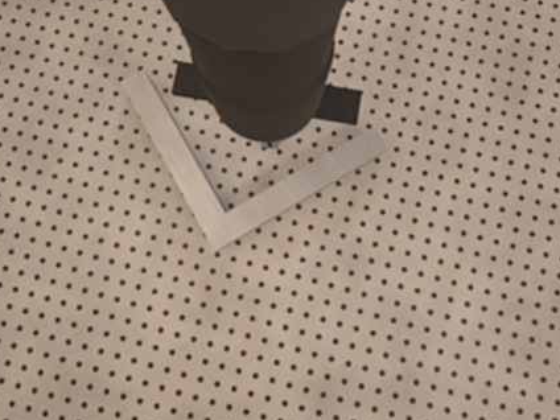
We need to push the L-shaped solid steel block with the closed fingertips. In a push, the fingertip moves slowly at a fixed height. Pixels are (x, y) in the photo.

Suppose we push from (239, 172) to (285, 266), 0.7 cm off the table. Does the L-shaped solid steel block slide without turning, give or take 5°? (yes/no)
yes
